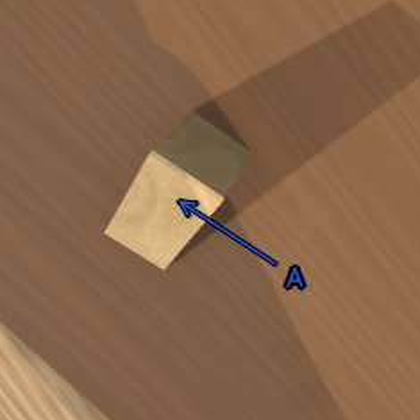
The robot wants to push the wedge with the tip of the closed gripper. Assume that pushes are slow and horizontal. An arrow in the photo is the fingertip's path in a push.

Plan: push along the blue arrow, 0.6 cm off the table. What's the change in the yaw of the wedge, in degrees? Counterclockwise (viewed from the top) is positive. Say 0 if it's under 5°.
-35
